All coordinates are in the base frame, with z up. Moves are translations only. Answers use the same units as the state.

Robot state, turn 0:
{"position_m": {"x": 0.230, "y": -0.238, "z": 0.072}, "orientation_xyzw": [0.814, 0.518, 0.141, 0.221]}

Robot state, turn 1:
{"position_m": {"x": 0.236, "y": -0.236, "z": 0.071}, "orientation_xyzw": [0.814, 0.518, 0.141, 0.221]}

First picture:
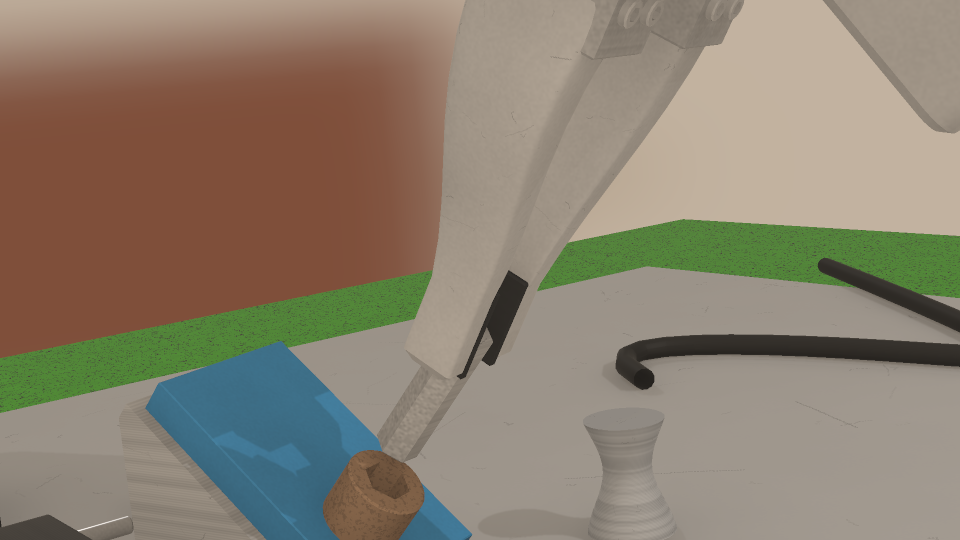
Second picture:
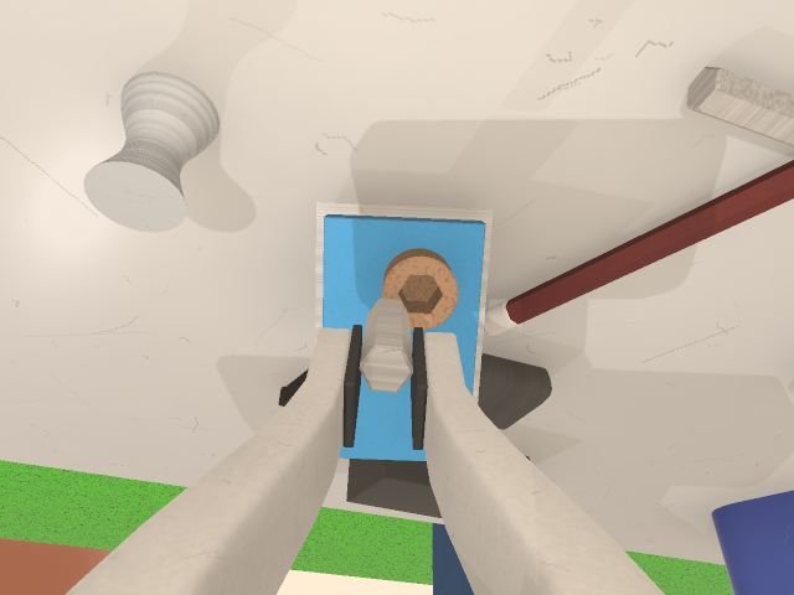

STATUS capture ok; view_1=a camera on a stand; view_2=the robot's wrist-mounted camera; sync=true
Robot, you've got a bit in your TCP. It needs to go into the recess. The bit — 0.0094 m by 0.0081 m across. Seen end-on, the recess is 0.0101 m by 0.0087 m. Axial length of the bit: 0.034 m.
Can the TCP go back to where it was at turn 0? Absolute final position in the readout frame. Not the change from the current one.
{"x": 0.230, "y": -0.238, "z": 0.072}
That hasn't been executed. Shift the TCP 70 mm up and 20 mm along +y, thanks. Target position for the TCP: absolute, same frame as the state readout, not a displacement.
{"x": 0.236, "y": -0.216, "z": 0.141}
